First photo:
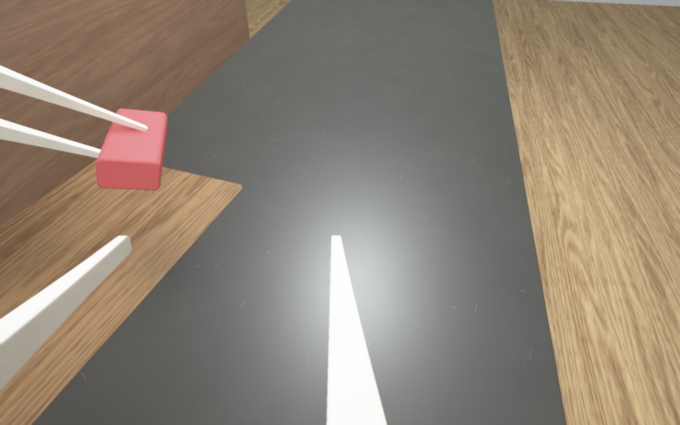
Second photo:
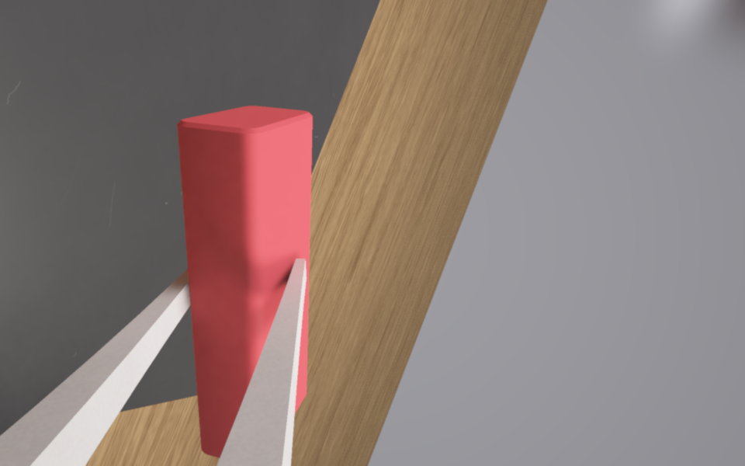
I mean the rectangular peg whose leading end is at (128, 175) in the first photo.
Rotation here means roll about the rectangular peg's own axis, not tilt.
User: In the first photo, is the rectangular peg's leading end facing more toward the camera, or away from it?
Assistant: Toward
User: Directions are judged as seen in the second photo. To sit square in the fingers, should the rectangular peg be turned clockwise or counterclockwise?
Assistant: Counterclockwise
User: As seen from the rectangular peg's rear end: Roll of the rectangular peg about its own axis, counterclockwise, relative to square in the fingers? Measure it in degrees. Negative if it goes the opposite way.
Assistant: -15
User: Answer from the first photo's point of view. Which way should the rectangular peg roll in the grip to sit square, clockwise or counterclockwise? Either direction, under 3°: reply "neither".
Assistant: Clockwise
